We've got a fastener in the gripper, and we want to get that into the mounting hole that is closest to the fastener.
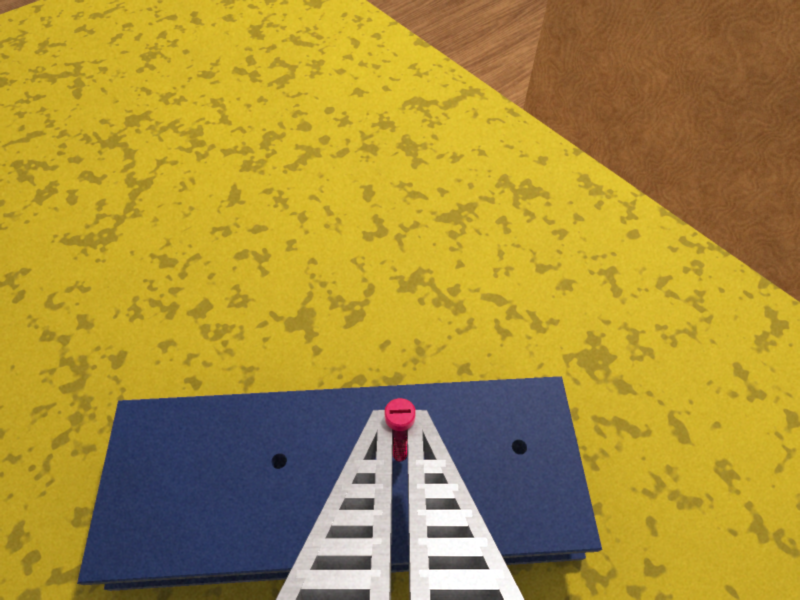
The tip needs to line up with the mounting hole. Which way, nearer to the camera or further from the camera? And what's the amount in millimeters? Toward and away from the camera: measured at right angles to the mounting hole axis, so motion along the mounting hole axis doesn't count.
Further, 1.2 mm
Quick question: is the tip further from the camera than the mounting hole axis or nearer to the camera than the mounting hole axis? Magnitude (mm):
Nearer, 1.2 mm
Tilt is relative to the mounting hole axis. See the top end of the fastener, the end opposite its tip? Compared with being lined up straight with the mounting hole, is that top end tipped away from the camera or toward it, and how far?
Away from the camera, 8 degrees.
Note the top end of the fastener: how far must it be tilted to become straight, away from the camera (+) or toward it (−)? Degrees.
-8°
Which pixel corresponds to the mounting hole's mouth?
x=400, y=454
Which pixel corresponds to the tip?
x=399, y=454
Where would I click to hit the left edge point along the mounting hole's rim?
x=392, y=454
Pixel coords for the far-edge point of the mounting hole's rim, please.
x=400, y=446
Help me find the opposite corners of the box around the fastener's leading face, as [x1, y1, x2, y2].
[392, 448, 406, 461]
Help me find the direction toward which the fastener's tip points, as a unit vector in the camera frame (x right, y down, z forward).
[0.00, 0.64, 0.77]
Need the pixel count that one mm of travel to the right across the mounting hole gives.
3.5
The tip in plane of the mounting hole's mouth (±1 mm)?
No
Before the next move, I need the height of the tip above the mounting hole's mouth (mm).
3.2 mm
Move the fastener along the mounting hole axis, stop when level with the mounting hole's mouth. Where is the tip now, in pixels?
x=399, y=458
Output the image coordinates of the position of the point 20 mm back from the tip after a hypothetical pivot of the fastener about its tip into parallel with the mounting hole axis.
x=399, y=430
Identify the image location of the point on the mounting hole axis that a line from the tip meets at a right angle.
x=400, y=450
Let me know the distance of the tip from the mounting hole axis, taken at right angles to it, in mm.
1.2 mm
